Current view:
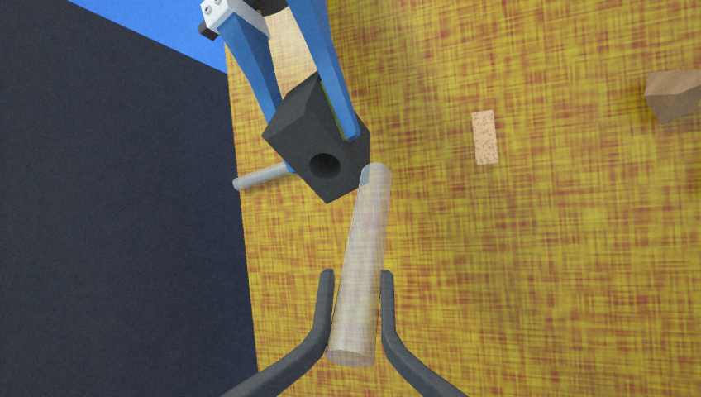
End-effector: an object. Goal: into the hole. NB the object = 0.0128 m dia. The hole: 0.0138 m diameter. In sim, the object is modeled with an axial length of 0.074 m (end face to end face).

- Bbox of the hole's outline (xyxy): [309, 153, 340, 179]
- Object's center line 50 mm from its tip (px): (361, 278)
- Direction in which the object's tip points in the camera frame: [0.15, -0.69, 0.70]
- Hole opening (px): (325, 166)
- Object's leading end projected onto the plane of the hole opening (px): (376, 168)
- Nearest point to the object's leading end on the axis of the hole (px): (324, 171)
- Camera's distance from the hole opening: 13.6 cm
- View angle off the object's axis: 41°
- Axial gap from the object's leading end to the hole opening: 3.3 mm

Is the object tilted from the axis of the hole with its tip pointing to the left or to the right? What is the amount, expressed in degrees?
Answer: Right, 5°
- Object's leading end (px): (376, 173)
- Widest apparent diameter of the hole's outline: 32 px
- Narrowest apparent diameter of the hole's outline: 26 px

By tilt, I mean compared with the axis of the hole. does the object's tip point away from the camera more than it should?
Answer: no

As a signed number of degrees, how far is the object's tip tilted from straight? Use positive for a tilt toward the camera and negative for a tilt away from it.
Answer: +7°
